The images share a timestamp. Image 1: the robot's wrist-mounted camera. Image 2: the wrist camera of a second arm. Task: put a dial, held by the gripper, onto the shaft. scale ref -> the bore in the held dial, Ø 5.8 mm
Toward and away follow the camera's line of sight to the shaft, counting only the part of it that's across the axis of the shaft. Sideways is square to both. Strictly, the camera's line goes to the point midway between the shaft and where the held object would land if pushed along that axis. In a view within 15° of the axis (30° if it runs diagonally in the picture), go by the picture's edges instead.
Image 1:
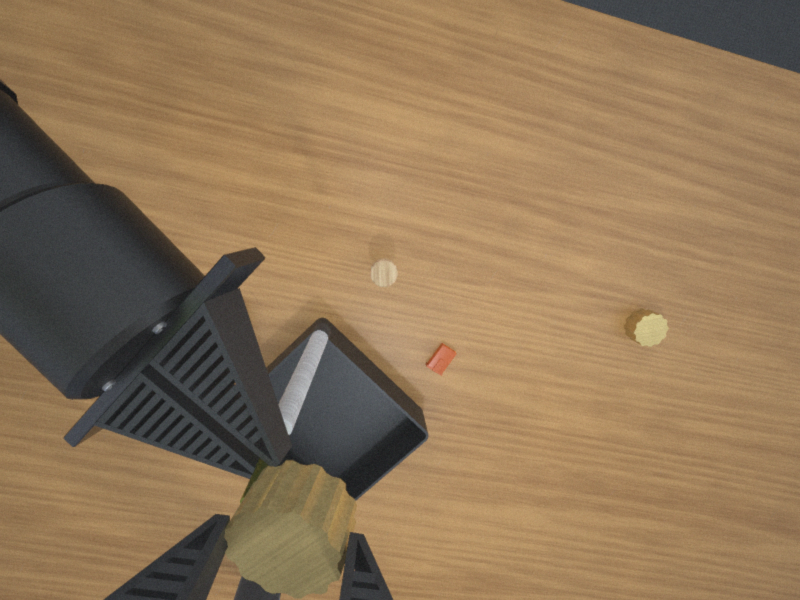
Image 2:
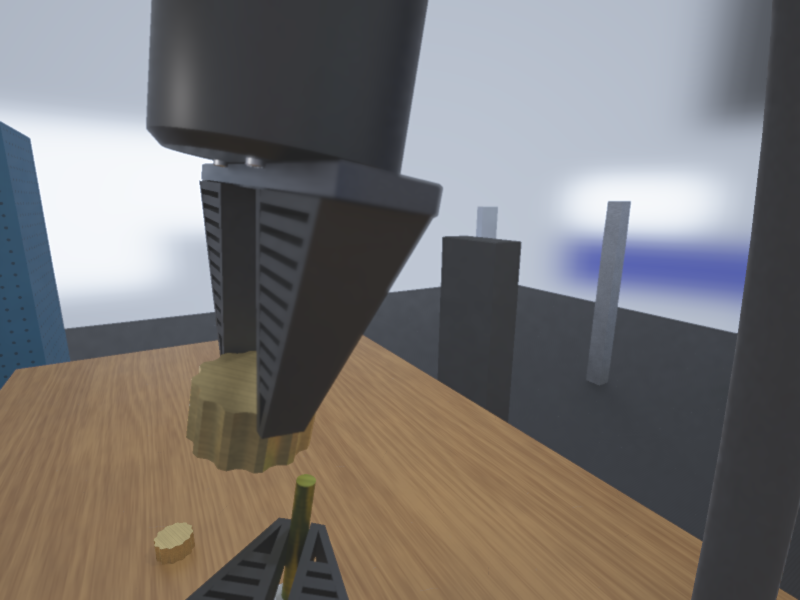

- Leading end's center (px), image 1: (304, 504)
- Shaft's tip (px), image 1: (247, 502)
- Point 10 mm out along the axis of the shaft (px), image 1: (236, 528)
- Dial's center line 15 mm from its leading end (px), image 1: (285, 545)
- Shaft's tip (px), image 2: (306, 480)
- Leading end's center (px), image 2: (252, 431)
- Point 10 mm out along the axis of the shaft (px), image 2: (310, 448)
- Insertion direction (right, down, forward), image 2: [-0.16, 0.97, 0.19]
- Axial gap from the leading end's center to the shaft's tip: 5.9 mm
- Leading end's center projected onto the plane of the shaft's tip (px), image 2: (250, 448)
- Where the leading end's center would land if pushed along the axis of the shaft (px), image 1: (308, 489)
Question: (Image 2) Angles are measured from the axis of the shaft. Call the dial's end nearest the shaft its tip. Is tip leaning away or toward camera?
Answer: away
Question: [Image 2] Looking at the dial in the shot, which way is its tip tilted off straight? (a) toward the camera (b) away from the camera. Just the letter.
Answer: b
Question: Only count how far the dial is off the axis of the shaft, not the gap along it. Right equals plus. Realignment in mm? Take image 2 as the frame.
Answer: 16.9 mm
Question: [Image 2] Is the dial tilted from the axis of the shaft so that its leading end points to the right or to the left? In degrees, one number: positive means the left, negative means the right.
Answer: +2.7
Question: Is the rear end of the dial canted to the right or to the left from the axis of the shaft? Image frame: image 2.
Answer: Right
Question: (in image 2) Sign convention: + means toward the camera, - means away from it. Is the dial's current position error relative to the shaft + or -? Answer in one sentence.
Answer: The error is -.
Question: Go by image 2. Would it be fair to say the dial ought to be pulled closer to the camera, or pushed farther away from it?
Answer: pulled
